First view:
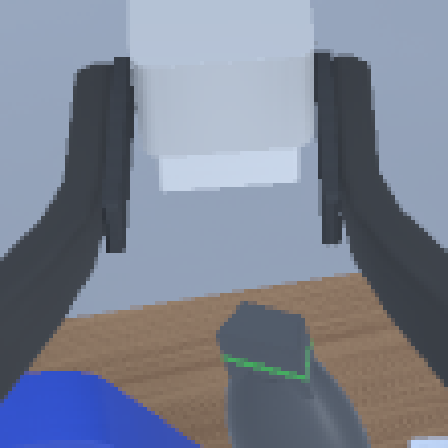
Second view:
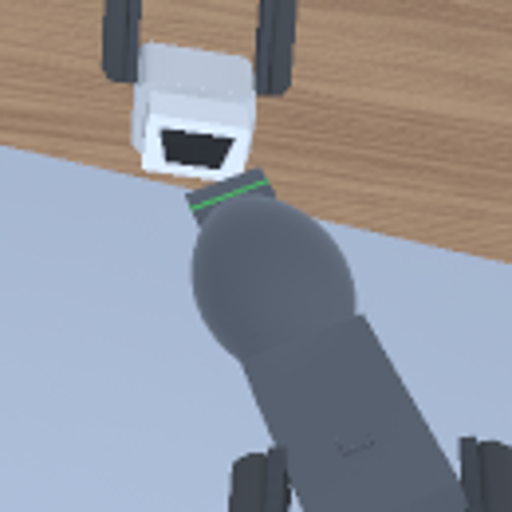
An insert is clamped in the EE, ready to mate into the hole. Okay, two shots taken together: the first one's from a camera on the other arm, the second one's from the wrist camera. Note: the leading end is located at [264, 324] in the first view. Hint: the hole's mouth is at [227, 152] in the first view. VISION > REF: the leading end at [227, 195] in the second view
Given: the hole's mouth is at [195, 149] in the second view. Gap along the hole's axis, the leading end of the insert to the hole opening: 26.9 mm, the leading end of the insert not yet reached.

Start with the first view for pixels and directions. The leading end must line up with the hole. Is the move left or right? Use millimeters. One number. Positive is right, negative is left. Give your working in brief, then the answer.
Leading end at [264, 324], hole at [227, 152]
Gap along the axis ≈ 26.9 mm
Pushed straight in, it lands at [260, 200]
Its miss has a component of 31.1 px right
Scale that way ≈ 8.97 px/mm
Offset = 31.1 / 8.97 = 3.5 mm
Answer: -3.5
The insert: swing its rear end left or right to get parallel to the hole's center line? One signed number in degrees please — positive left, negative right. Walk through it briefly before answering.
Leading end at [264, 324]
20 mm back along its center line: [290, 412]
If it were straight, that would be at [266, 401]
The difference has a component of 23.5 px right
At about 7.62 px/mm, that's 23.5 / 7.62 = 3.1 mm
Its rear end leans asin(3.1 / 20) = 9° that way, so its leading end points left
Answer: 9
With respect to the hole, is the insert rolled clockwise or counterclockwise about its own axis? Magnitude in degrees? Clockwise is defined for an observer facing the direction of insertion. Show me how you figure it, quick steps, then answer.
Across its leading end, its midline runs from [226, 315] to [303, 333]
Matched to the hole, that would run from [222, 331] to [306, 317]
So it's rolled about 26° counterclockwise
Answer: Counterclockwise, 26°
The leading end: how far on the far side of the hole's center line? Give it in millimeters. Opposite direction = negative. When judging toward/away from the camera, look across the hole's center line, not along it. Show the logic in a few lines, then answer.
The first view: leading end at [264, 324], hole at [227, 152]
The second view: leading end at [227, 195], hole at [195, 149]
Let g be the gap along the axis, d the offset away from the first view's camera, and s the offset to the right in the first view
s ≈ 3.5 mm
In the first view it looks 21.3 mm out along the axis: 0.59 g - 0.81 d + 0.01 s = 21.3
In the second view it looks 6.4 mm out along the axis: 0.45 g + 0.89 d + 0.12 s = 6.4
Solving: g = 26.7 mm, d = -6.8 mm
Answer: -6.8
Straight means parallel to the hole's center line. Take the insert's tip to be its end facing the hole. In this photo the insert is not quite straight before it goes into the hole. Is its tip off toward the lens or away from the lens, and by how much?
Away from the lens, 6°
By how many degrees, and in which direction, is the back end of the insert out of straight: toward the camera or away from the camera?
6°, toward the camera
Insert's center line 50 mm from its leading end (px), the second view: [311, 363]
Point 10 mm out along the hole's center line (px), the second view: [196, 179]
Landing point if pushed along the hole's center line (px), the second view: [222, 112]
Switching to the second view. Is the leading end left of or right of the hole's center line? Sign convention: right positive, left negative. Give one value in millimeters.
4.4
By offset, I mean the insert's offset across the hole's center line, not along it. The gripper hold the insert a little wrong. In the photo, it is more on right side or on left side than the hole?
Right side
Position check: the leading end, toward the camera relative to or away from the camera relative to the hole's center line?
Toward
